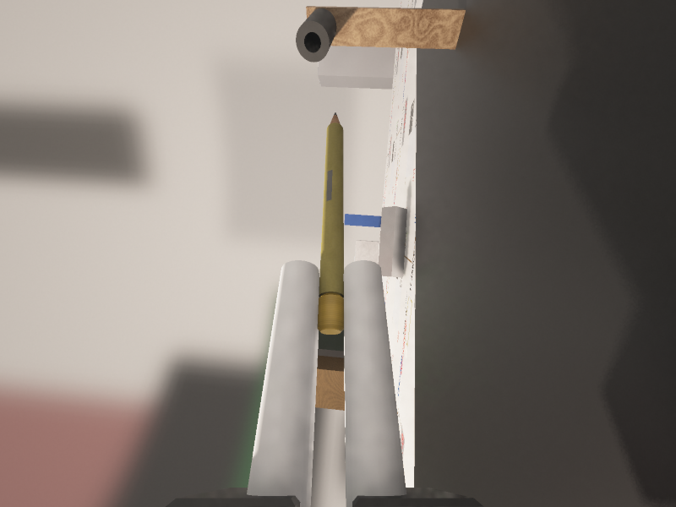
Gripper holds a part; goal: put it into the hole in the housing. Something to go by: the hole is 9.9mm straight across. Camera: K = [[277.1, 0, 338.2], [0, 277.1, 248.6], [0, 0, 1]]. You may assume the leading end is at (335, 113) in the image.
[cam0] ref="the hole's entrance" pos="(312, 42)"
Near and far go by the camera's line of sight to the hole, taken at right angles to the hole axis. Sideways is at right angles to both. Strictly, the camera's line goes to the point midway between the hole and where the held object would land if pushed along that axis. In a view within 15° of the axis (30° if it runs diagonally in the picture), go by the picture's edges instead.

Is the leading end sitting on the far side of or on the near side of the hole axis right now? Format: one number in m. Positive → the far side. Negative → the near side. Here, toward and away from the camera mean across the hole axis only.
+0.010

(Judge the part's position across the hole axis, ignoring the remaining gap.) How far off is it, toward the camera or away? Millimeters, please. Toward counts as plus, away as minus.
-10 mm

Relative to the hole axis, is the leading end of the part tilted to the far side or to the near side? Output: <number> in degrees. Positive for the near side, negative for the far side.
+6

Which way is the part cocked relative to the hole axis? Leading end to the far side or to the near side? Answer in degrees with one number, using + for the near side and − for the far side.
+6

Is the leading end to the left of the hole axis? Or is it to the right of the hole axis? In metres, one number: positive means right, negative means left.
+0.025

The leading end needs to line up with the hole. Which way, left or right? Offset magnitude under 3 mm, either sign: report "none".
left

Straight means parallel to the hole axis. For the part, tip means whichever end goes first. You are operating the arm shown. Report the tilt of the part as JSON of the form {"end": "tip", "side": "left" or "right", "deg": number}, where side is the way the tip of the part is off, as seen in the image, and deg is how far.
{"end": "tip", "side": "left", "deg": 9}

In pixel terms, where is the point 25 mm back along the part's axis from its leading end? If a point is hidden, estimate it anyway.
(334, 143)

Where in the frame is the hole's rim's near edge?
(315, 33)

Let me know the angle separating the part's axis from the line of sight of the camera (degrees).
32

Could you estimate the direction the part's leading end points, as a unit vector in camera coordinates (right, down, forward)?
[0.01, -0.84, 0.54]

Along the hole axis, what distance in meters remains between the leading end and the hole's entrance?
0.047 m

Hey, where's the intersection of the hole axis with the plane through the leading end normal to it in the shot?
(296, 67)

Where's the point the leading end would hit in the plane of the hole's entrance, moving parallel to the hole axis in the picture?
(343, 82)
